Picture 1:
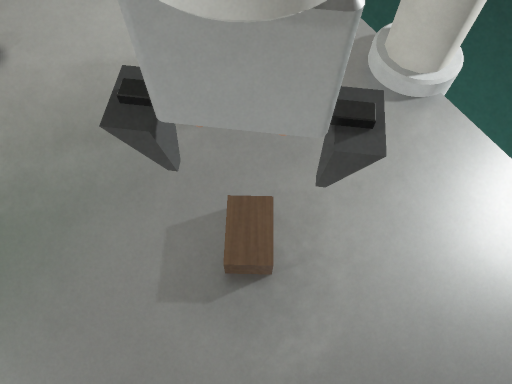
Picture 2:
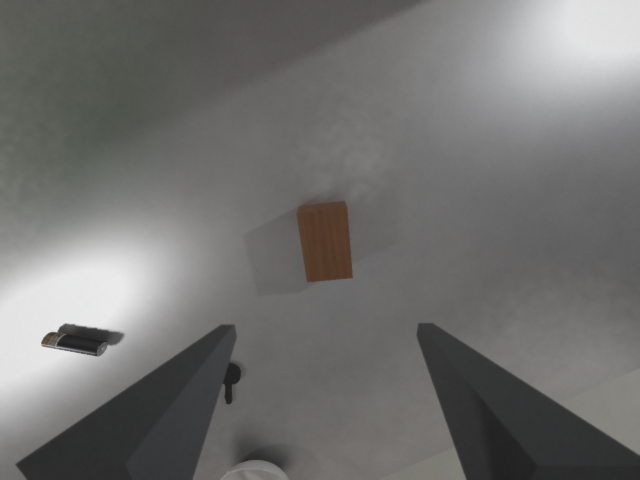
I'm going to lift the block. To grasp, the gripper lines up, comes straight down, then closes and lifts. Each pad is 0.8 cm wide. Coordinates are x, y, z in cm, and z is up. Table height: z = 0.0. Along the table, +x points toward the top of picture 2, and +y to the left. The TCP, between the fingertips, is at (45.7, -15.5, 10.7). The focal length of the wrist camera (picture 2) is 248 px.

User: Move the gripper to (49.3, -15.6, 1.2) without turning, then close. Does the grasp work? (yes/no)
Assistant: no
